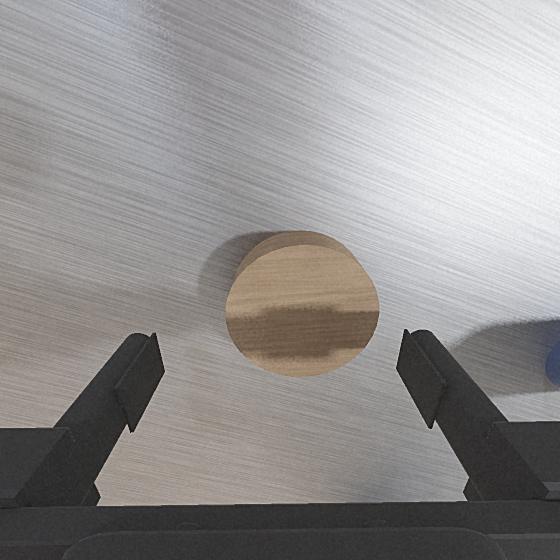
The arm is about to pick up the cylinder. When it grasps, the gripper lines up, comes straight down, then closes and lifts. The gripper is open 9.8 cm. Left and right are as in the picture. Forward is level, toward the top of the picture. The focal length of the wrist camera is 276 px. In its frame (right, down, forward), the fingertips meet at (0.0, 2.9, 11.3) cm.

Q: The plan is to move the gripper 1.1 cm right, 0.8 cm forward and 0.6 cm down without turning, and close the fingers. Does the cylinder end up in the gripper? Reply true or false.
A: false

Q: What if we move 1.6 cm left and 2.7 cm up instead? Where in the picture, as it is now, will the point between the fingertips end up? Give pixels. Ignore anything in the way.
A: (231, 405)

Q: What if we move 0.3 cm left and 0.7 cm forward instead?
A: (272, 336)

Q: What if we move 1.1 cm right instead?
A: (307, 350)

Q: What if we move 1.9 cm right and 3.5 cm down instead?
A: (316, 307)
